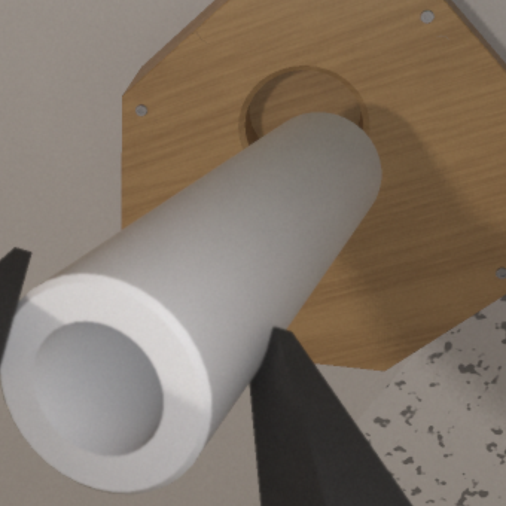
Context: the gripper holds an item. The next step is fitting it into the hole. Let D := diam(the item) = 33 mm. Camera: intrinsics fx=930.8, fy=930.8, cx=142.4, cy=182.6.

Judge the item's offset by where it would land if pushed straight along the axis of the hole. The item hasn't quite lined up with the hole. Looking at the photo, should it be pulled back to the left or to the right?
It should be pulled back to the left.
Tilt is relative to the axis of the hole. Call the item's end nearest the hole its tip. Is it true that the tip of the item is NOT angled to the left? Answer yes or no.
yes
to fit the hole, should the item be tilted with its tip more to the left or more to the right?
left
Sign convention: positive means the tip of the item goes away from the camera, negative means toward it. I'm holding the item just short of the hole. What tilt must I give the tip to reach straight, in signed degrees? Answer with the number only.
-9
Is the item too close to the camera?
Yes.
